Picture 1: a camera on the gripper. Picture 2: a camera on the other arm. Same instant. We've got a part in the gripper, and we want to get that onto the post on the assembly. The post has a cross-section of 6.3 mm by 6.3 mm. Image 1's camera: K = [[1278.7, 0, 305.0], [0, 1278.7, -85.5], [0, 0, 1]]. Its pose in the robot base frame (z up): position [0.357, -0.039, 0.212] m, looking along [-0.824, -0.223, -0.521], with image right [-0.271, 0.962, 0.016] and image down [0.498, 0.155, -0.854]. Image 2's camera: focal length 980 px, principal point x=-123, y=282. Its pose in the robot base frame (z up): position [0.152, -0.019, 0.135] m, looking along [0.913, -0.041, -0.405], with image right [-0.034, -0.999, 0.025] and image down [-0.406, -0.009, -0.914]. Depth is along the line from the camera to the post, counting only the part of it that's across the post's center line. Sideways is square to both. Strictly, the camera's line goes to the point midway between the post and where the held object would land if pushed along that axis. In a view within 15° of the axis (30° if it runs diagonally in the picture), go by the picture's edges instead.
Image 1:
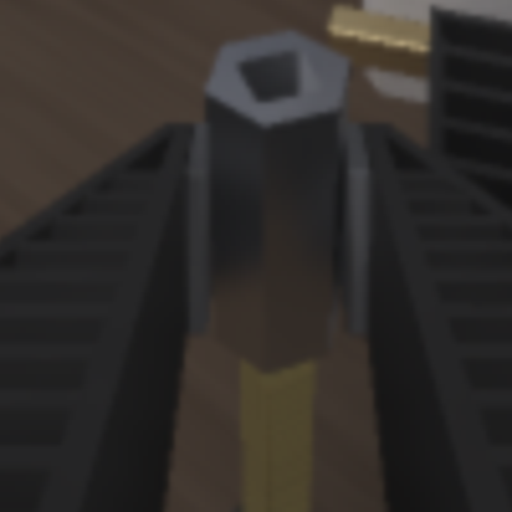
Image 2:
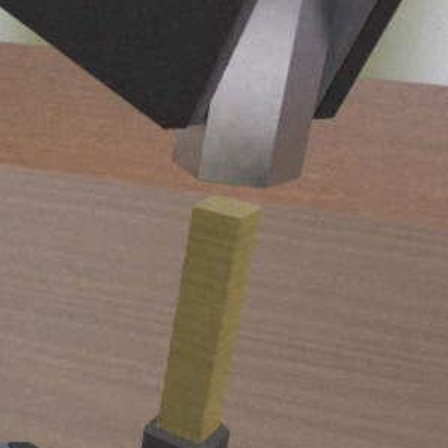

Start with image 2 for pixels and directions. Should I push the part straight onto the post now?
No. Turn the part 10° anticlockwise, as seen from its back end. Then slide it straight on.
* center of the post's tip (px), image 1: x=277, y=350
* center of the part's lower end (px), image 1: x=277, y=322
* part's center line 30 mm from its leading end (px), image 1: x=278, y=111
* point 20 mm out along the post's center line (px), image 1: x=278, y=220
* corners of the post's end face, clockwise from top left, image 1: x=238, y=342, x=287, y=320, x=316, y=359, x=266, y=382
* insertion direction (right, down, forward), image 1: [-0.02, 0.85, 0.52]
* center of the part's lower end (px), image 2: x=234, y=170
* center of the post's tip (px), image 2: x=227, y=206
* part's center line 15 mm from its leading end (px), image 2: x=256, y=44
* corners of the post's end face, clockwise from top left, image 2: x=191, y=206, x=213, y=194, x=262, y=206, x=241, y=218
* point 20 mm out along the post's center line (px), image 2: x=256, y=40
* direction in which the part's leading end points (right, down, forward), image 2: [-0.03, 0.91, 0.41]
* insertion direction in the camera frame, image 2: [-0.03, 0.91, 0.41]
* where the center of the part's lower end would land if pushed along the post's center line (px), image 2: x=227, y=206
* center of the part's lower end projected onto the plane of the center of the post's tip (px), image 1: x=277, y=350
